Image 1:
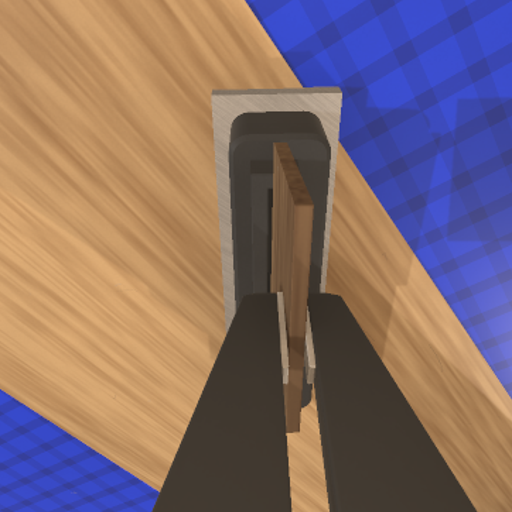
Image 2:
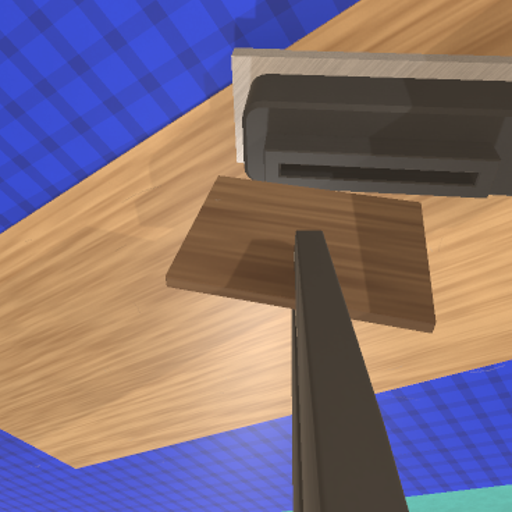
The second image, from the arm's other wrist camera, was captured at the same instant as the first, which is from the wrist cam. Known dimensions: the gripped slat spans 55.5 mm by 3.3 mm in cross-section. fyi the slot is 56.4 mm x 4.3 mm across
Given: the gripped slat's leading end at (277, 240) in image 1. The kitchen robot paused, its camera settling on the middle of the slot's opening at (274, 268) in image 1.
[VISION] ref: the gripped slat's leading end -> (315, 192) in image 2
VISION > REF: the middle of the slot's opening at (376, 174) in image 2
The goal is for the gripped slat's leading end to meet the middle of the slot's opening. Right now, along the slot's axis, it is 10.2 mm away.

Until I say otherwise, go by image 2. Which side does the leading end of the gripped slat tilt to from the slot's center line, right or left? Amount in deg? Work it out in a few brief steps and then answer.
Leading end at (315, 192)
30 mm back along its center line: (300, 270)
If it were straight, that would be at (315, 275)
The difference has a component of 13.9 px left
At about 4.49 px/mm, that's 13.9 / 4.49 = 3.1 mm
Its rear end leans asin(3.1 / 30) = 6° that way, so its leading end points right
So: 6° right
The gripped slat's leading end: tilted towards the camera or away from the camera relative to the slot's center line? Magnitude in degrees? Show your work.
Leading end at (315, 192)
30 mm back along its center line: (300, 270)
If it were straight, that would be at (315, 275)
The difference has a component of 5.7 px towards the camera
At about 3.11 px/mm, that's 5.7 / 3.11 = 1.8 mm
Its rear end leans asin(1.8 / 30) = 3° that way, so its leading end points away from the camera
So: 3° away
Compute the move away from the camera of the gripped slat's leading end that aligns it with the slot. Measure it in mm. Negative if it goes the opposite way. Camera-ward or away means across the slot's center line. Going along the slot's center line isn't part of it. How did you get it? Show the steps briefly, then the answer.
Image 2: leading end at (315, 192), slot at (376, 174)
Image 1: leading end at (277, 240), slot at (274, 268)
Let g be the gap along the axis, d the offset away from image 2's camera, and s the offset to the right in image 2
s ≈ -17.4 mm
In image 2 it looks 2.0 mm out along the axis: 0.59 g + 0.8 d + 0.09 s = 2.0
In image 1 it looks 1.5 mm across the axis (right is positive): -1.0 d + 0.09 s = 1.5
Solving: g = 10.2 mm, d = -3.1 mm
So: +3.1
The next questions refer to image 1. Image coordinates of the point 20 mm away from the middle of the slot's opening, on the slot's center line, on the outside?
(278, 312)
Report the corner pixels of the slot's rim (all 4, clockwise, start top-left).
(267, 189), (283, 189), (279, 333), (267, 333)
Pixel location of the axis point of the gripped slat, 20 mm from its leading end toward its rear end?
(286, 279)
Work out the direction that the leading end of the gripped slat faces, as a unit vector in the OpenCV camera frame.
[-0.04, -0.43, 0.90]
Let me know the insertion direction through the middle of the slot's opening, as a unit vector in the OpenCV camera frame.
[0.00, -0.53, 0.85]
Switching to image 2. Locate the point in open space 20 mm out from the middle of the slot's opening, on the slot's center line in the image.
(385, 220)
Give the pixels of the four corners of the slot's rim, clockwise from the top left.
(280, 164), (479, 173), (475, 185), (279, 176)
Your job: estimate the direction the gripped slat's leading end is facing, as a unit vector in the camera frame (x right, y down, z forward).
[0.20, -0.55, 0.81]
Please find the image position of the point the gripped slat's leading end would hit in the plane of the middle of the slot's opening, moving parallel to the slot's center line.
(315, 171)
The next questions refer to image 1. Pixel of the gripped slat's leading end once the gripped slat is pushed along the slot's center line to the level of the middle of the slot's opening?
(275, 220)
